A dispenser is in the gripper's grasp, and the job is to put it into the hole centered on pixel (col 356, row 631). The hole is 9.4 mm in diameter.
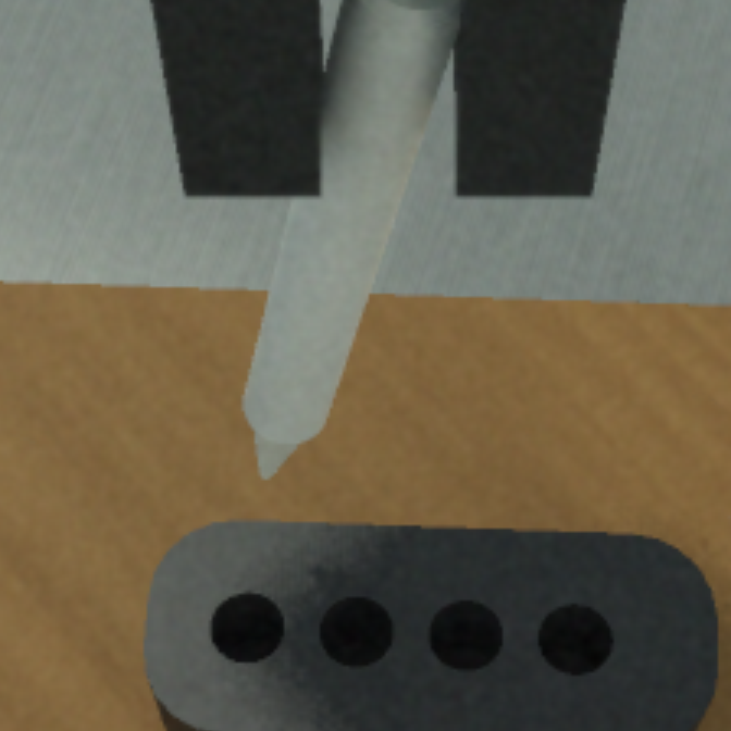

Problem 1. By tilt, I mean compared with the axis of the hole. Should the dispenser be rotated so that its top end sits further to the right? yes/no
no
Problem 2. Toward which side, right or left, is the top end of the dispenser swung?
right
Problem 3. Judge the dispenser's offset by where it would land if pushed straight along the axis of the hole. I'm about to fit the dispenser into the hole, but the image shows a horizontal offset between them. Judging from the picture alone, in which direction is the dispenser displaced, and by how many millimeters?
Left, 9.3 mm.
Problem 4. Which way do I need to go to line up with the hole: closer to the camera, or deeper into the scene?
Closer to the camera.
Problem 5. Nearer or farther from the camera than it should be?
farther
